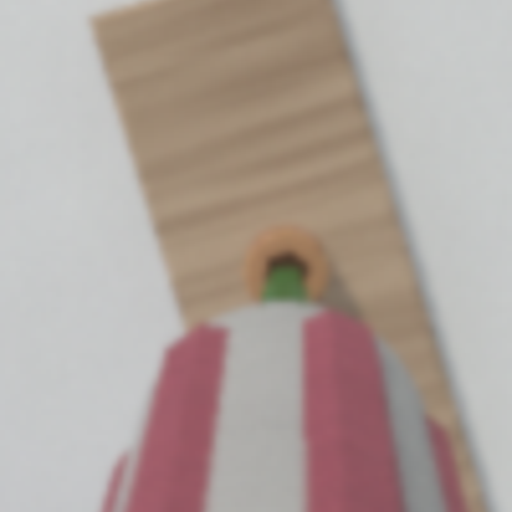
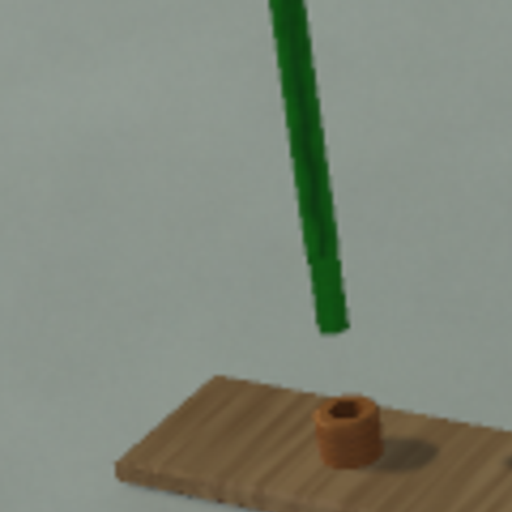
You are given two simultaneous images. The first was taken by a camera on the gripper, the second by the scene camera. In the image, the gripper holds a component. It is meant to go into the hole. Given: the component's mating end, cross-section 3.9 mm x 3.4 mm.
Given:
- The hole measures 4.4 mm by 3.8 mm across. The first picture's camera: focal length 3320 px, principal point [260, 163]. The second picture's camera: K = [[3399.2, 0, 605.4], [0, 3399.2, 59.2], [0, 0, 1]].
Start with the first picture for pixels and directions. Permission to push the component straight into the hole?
Not yet. Turn the component 18 degrees counterclockwise, as seen from its back end. Then slide it straight in.
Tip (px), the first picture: [285, 288]
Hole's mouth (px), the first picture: [286, 273]
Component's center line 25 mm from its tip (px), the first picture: [285, 333]
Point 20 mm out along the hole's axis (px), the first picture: [286, 306]
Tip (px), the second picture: [333, 329]
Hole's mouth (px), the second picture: [345, 409]
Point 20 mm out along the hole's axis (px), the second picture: [323, 254]
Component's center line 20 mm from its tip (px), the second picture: [310, 169]
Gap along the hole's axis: 10.5 mm
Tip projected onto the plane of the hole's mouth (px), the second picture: [344, 409]
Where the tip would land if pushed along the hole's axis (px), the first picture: [286, 272]
